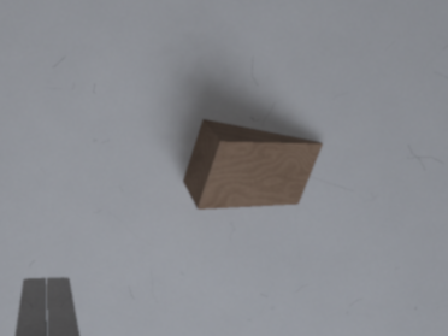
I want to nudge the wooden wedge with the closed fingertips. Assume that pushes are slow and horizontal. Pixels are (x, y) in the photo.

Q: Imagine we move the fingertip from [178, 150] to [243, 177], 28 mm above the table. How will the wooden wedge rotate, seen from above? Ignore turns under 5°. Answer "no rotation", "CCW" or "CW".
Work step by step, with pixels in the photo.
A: In the photo, it goes mostly right.
The center of mass is at [241, 166]. Projected to the push's height, it's at [250, 178].
The push's line passes through the center of mass.
Pushing right, through the center of mass, slides it with almost no turn.
Answer: no rotation
